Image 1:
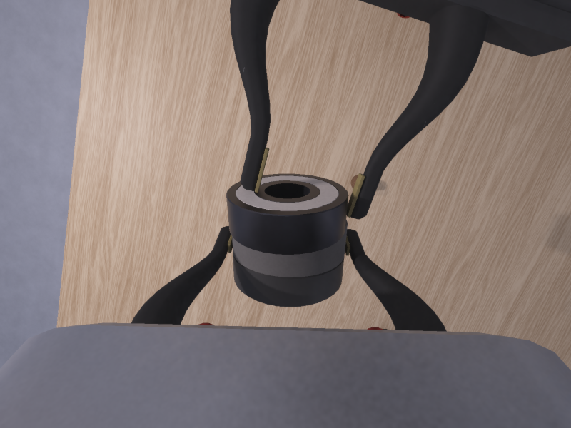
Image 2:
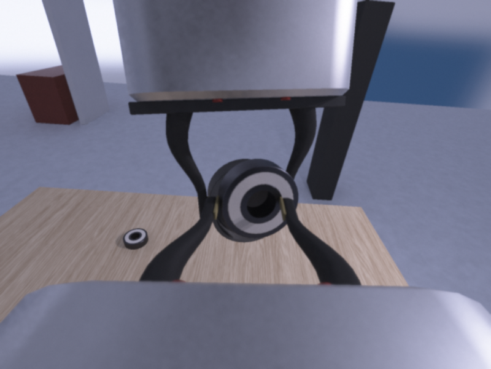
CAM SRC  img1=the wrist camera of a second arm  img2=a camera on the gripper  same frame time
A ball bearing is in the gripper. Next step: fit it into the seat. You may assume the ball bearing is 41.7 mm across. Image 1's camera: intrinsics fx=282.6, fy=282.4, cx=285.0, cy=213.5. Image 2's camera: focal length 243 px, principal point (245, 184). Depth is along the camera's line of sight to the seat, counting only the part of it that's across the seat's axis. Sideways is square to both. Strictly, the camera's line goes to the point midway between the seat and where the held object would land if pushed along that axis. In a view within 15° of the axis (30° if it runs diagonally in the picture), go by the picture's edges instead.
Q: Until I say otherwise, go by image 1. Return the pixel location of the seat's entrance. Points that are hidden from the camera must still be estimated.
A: (289, 217)
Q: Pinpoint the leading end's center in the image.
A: (287, 223)
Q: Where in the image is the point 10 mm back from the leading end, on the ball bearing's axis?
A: (287, 198)
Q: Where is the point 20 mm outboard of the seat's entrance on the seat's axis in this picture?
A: (290, 169)
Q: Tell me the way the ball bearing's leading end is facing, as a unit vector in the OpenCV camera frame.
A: [0.00, 0.91, 0.41]
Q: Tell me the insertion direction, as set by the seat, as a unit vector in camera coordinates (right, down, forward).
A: [-0.02, 0.95, 0.32]
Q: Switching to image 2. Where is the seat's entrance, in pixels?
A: (251, 212)
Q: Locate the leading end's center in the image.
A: (254, 194)
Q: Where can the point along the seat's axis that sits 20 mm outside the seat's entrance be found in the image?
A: (260, 233)
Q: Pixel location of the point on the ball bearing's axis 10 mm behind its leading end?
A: (259, 202)
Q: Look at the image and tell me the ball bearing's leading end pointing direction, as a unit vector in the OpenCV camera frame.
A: [-0.25, -0.37, 0.89]
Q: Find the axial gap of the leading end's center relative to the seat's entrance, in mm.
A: 2.2 mm
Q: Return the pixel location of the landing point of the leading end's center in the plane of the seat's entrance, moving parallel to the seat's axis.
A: (253, 192)
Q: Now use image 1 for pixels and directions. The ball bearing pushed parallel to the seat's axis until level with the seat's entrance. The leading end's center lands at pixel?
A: (286, 229)
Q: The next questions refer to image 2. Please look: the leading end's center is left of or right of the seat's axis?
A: Right
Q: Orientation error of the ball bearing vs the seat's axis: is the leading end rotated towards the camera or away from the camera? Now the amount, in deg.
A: Away, 5°
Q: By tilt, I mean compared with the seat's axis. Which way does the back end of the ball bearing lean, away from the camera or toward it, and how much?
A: Toward the camera, 5 degrees.
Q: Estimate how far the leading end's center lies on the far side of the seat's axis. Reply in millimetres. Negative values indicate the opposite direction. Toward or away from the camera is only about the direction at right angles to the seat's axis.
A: -11.9
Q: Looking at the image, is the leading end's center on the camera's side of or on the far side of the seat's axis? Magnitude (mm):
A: Camera's side, 11.9 mm
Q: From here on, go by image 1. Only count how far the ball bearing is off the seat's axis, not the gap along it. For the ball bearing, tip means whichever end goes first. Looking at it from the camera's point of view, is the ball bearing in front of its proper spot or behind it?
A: front
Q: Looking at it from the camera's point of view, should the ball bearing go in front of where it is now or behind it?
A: behind
